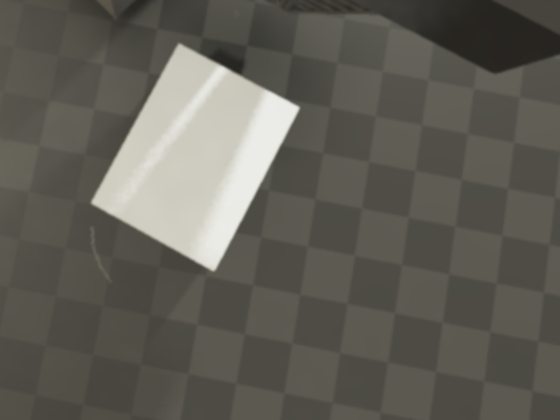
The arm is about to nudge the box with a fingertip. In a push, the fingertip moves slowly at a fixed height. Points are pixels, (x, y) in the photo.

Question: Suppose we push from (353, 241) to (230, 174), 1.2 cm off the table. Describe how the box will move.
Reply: It slides along with almost no turn.
